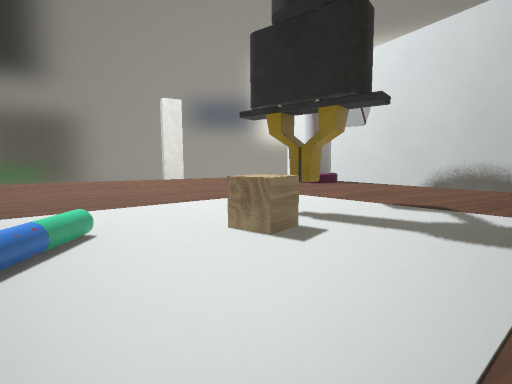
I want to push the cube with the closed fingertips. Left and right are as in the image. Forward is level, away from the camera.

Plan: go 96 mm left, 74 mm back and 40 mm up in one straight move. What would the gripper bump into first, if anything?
Nothing
